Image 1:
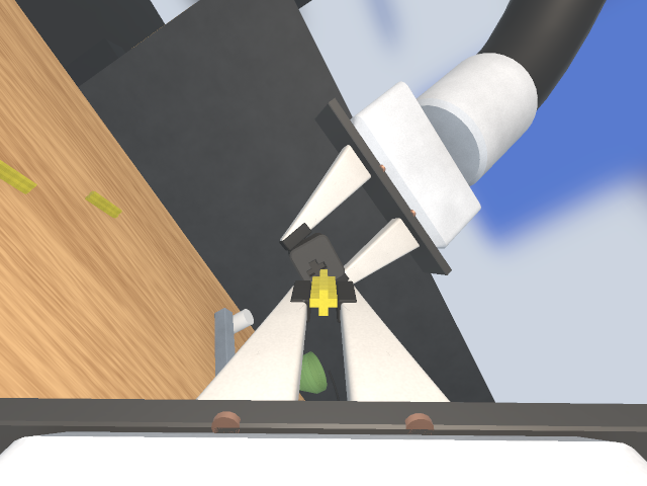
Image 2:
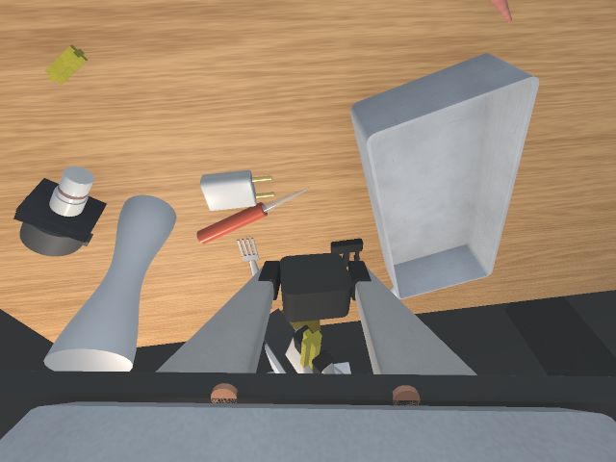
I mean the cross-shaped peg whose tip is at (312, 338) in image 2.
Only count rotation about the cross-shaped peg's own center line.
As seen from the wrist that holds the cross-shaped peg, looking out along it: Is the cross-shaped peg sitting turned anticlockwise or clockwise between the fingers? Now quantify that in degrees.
0 deg
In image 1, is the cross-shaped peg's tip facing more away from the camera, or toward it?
away
